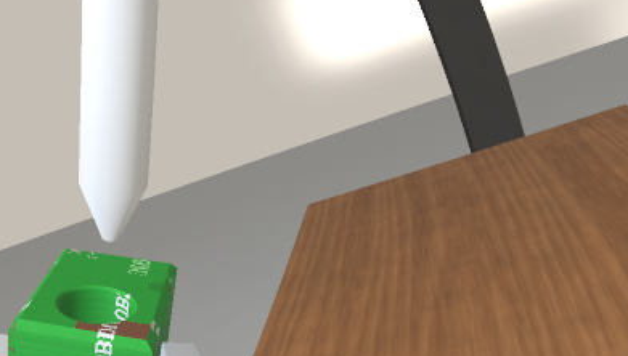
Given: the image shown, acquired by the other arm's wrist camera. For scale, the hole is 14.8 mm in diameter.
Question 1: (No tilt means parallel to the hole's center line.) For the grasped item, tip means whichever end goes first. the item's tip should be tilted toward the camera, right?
yes

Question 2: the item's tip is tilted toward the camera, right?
no

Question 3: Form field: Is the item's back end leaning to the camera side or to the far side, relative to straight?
The back end leans 5° to the camera side.

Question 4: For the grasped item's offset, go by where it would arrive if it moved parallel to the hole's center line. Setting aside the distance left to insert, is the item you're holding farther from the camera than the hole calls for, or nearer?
Farther

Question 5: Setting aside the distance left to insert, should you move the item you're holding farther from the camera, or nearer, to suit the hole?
Nearer

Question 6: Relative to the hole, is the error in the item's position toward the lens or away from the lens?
Away from the lens

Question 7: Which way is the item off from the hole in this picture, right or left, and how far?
Right, 1.8 mm

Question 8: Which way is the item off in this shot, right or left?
It's off to the right.
